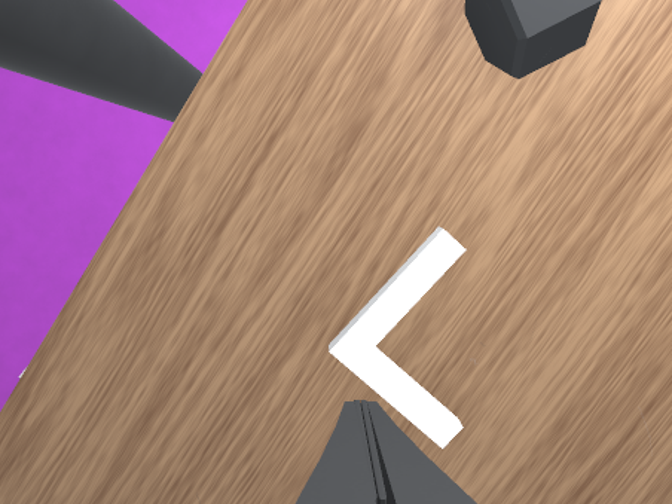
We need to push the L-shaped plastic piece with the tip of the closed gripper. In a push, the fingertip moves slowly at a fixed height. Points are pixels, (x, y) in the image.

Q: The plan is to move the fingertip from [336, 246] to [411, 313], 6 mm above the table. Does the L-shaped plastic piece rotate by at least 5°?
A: Yes.
